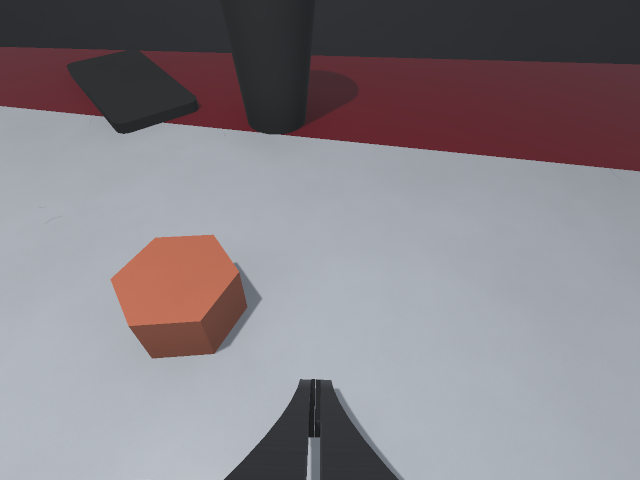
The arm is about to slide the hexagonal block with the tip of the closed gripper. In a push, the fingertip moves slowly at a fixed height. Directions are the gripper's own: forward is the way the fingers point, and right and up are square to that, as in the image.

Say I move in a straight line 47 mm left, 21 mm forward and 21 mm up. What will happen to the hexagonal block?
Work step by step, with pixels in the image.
The push goes from (315, 385) to (211, 315).
In the image, it goes mostly left.
The center of mass is at (183, 294). Projected to the push's height, it's at (186, 299).
The push's line passes through the center of mass.
Pushing left, through the center of mass, slides it with almost no turn.
Answer: It slides along with almost no turn.
